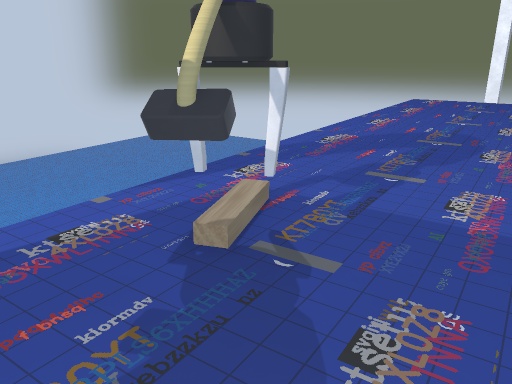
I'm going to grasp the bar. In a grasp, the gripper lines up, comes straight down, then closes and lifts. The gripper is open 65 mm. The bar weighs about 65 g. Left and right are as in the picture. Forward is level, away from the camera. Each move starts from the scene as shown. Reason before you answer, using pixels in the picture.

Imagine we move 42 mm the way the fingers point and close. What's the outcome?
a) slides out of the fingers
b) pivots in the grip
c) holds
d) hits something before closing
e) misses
Open fingertips: (206, 207) and (265, 212)
Their height above the table: 9 mm
Way in: clear.
The fingers overlap it by 13 mm from their tips.
Width at the pads: 33 mm
Once gripped, the pads press on it head-on.
Weight: about 65 g
Center of mass: (236, 208), 2 mm horizontally from the middle of where it's gripped
The pads can hold that.
Answer: c

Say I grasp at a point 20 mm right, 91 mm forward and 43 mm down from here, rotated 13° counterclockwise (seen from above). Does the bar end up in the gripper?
Open fingertips: (228, 186) and (279, 186)
Their height above the table: 8 mm
Way in: clear.
Between the pads: nothing. They close 7 mm to the side of it.
Answer: No
